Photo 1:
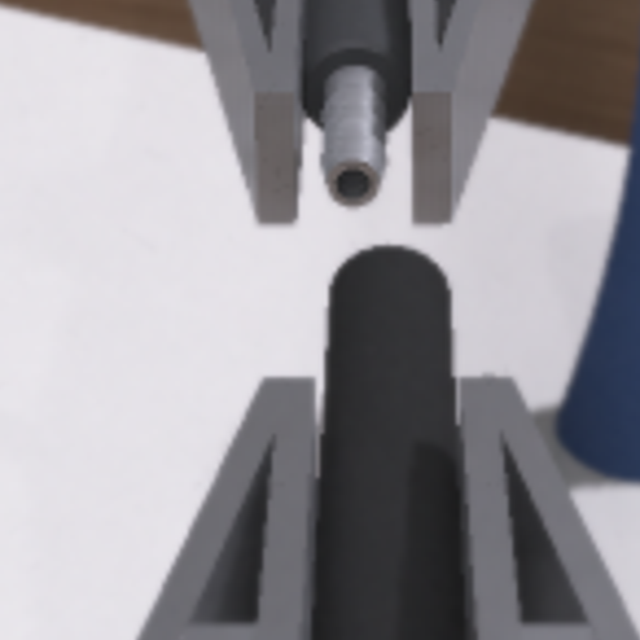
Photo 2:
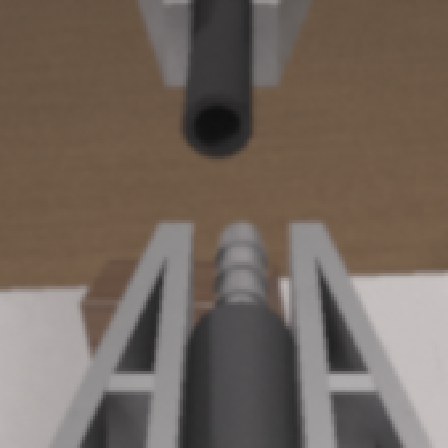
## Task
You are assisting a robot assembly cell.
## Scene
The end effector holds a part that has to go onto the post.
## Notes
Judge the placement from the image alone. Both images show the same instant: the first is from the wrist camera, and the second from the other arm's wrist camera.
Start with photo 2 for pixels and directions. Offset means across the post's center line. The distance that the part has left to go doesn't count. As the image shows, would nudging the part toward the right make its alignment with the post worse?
No
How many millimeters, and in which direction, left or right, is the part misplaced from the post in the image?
3.1 mm, left
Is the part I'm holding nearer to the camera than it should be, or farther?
It's nearer than it should be.
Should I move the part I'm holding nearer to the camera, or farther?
I should move it farther.
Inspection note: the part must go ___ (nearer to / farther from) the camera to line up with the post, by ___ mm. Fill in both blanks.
Farther from, 2.1 mm
